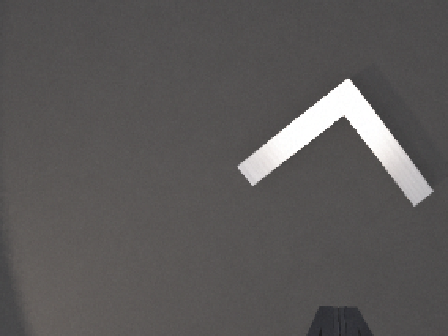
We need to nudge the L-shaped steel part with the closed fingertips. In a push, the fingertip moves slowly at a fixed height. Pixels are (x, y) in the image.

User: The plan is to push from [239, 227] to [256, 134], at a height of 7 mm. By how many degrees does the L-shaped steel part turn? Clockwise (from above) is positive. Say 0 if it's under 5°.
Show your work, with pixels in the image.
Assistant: In the image, it goes mostly up.
The center of mass is at [341, 141].
The push's line passes left of the center of mass.
Pushing up, left of the center of mass, turns it clockwise.
Answer: 24
